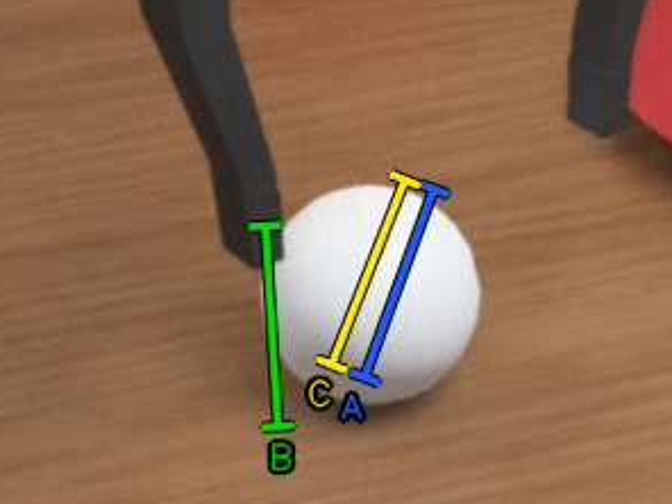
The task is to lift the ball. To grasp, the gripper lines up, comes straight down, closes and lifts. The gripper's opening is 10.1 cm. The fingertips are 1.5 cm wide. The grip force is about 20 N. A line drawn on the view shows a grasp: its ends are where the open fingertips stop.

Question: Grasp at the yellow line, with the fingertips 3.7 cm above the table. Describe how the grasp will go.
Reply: It's held firmly, and lifts cleanly.
